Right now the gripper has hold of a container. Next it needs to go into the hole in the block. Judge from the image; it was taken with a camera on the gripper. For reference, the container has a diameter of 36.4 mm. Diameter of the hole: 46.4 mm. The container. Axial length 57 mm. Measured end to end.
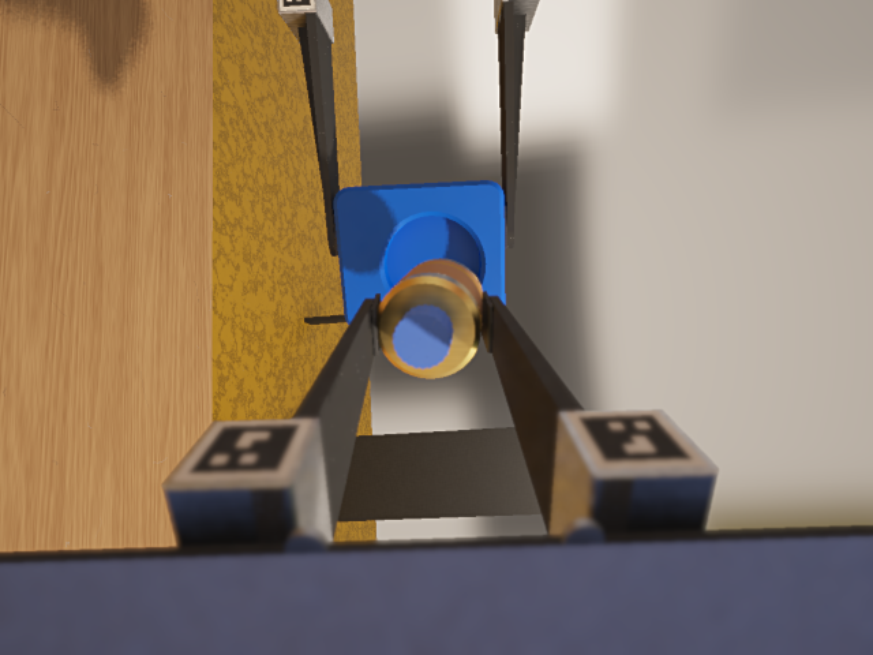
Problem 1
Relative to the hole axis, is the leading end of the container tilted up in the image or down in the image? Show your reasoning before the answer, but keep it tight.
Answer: Leading end at (441, 300)
50 mm back along its center line: (424, 335)
If it were straight, that would be at (440, 331)
The difference has a component of 4.3 px down in the image
At about 2.96 px/mm, that's 4.3 / 2.96 = 1.5 mm
Its back end leans asin(1.5 / 50) = 2° that way, so its leading end points up in the image
Answer: up

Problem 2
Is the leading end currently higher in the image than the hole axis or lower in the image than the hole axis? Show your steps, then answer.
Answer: Leading end at (441, 300), hole at (432, 266)
Gap along the axis ≈ 24.9 mm
Pushed straight in, it lands at (442, 289)
Its miss has a component of 23.3 px down in the image
Scale that way ≈ 2.09 px/mm
Offset = 23.3 / 2.09 = 11.1 mm
Answer: lower

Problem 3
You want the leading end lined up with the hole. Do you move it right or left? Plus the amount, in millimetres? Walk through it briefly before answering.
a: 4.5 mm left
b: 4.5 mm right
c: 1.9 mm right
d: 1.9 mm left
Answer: Leading end at (441, 300), hole at (432, 266)
Gap along the axis ≈ 24.9 mm
Pushed straight in, it lands at (442, 289)
Its miss has a component of 9.6 px right
Scale that way ≈ 2.11 px/mm
Offset = 9.6 / 2.11 = 4.5 mm
Answer: a

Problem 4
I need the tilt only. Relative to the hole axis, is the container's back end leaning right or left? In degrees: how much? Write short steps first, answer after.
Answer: Leading end at (441, 300)
50 mm back along its center line: (424, 335)
If it were straight, that would be at (440, 331)
The difference has a component of 15.5 px left
At about 3.07 px/mm, that's 15.5 / 3.07 = 5.0 mm
Its back end leans asin(5.0 / 50) = 6° that way, so its leading end points right
Answer: 6° left

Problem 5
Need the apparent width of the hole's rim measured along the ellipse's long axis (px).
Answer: 98

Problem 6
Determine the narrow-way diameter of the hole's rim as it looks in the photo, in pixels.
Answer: 97

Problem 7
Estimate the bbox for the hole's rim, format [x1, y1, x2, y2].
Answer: [383, 216, 481, 313]

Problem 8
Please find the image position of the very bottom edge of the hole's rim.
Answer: (432, 314)

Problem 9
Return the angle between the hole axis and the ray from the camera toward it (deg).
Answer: 8

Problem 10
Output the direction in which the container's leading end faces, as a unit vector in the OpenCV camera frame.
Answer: [0.12, -0.28, 0.95]

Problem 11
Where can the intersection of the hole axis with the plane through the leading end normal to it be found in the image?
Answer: (430, 274)
